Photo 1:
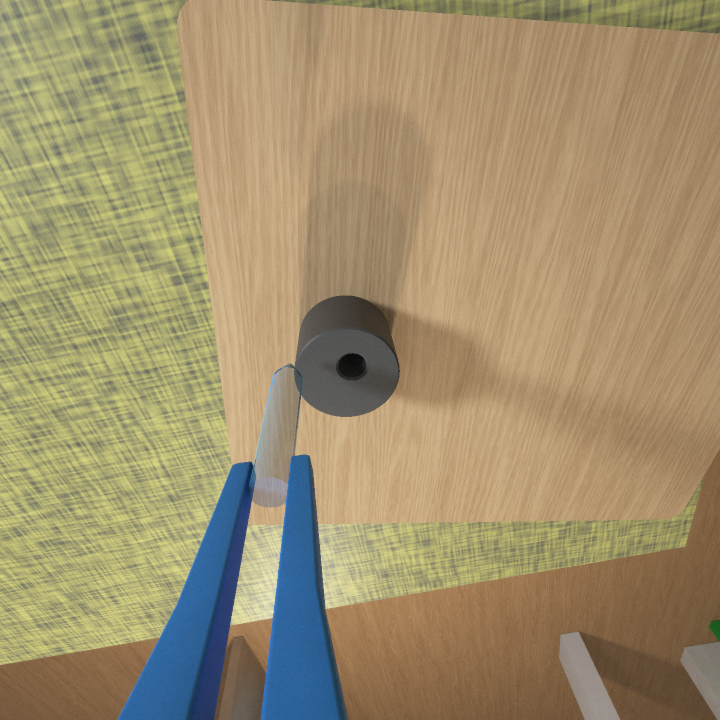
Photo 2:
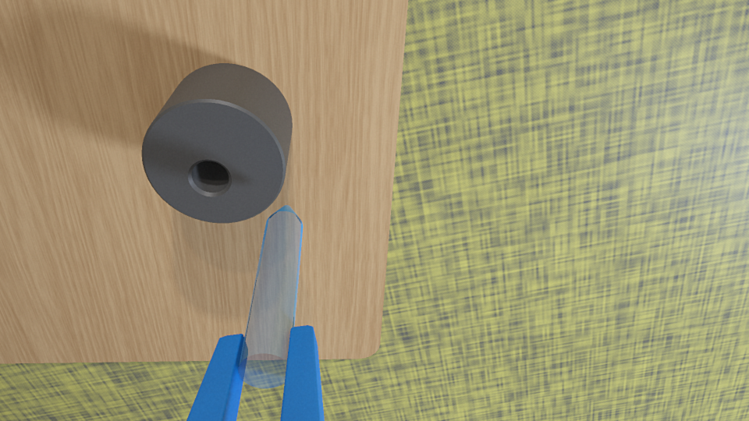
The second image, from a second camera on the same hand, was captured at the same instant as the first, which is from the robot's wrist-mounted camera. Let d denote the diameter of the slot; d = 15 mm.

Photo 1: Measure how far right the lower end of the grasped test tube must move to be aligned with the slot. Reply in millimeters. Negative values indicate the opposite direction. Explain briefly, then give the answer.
Tip at [289, 366], slot at [352, 366]
Gap along the axis ≈ 11.8 mm
Pushed straight in, it lands at [291, 354]
Its miss has a component of 61.2 px left
Scale that way ≈ 1.92 px/mm
Offset = 61.2 / 1.92 = 31.9 mm
So: 31.9

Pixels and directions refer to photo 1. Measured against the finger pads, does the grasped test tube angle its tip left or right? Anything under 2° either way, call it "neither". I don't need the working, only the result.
neither

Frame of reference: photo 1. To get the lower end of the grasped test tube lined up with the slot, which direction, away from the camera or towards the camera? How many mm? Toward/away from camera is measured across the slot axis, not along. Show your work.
Photo 1: tip at [289, 366], slot at [352, 366]
Photo 2: tip at [286, 208], slot at [209, 178]
Let g be the gap along the axis, d the offset away from photo 1's camera, and s the offset to the right in photo 1
s ≈ -31.9 mm
In photo 1 it looks -2.8 mm out along the axis: 0.51 g + 0.85 d + 0.12 s = -2.8
In photo 2 it looks 0.5 mm out along the axis: 0.53 g - 0.78 d + 0.33 s = 0.5
Solving: g = 12.0 mm, d = -6.0 mm
So: Away, 6.0 mm

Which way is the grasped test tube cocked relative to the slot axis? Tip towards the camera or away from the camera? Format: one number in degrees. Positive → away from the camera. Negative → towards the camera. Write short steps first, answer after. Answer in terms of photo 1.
Tip at [289, 366]
50 mm back along its center line: [279, 430]
If it were straight, that would be at [279, 430]
The difference has a component of 0.0 px towards the camera
At about 2.0 px/mm, that's 0.0 / 2.0 = 0.0 mm
Its rear end leans asin(0.0 / 50) = 0° that way
So: 0
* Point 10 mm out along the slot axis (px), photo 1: [353, 376]
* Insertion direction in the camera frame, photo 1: [-0.06, -0.50, 0.87]
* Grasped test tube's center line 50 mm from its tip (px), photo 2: [275, 291]
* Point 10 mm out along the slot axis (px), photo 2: [204, 191]
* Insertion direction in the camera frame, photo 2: [-0.06, -0.54, 0.84]
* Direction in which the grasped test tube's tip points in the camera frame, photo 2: [-0.06, -0.54, 0.84]
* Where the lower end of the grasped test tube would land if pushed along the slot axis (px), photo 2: [288, 193]
